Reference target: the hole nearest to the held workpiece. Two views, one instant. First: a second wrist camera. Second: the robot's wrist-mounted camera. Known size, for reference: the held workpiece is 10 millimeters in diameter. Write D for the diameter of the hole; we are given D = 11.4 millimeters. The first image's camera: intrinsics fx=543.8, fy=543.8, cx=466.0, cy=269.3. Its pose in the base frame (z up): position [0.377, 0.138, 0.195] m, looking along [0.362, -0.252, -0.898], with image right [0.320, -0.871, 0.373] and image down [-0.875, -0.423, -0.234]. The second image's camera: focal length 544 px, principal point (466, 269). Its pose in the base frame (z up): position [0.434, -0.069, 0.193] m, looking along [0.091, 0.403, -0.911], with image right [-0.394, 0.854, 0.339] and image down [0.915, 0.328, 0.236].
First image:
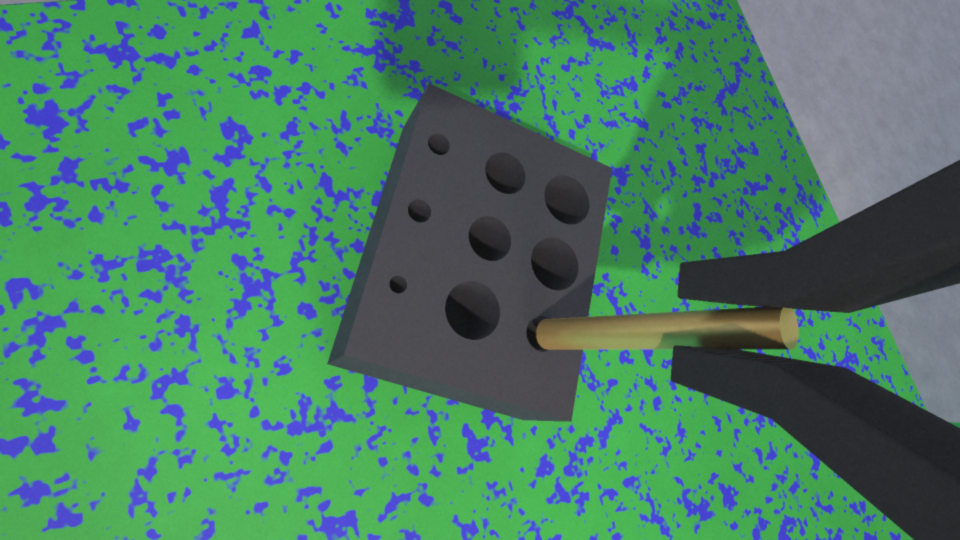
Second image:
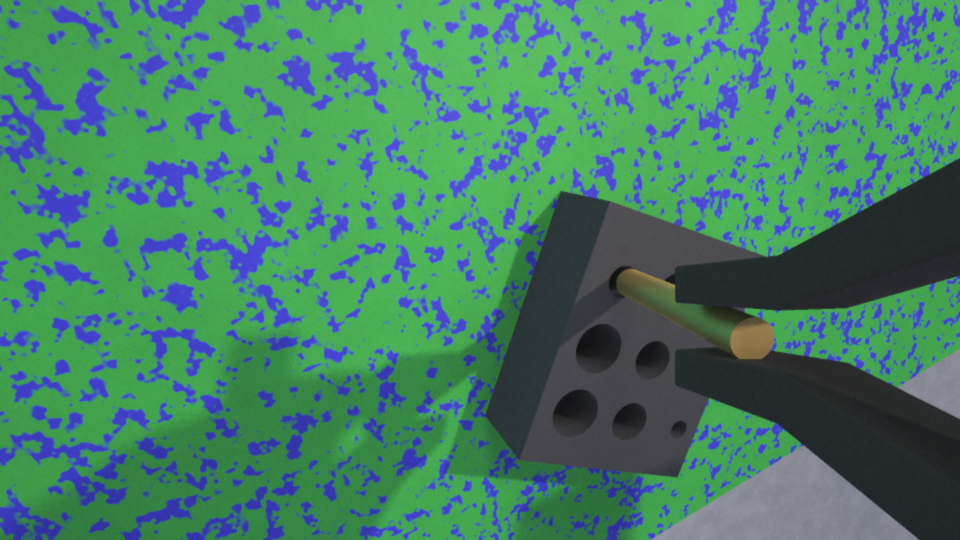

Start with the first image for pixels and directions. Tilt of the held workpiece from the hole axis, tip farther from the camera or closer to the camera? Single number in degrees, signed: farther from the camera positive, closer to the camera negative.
-15

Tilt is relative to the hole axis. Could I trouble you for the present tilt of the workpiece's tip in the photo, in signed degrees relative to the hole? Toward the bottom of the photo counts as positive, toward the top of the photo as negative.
-9°

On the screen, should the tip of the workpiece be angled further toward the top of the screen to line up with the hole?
No

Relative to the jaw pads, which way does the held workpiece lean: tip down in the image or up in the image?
down
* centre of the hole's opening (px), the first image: (541, 333)
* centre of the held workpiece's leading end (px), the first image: (546, 334)
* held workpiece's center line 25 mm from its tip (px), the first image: (608, 332)
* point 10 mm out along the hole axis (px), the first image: (557, 329)
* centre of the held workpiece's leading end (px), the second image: (630, 282)
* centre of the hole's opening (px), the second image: (623, 282)
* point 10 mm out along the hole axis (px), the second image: (640, 289)
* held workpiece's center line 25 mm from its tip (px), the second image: (659, 296)
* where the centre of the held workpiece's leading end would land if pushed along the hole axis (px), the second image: (623, 280)
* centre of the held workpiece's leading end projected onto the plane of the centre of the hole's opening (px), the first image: (541, 335)
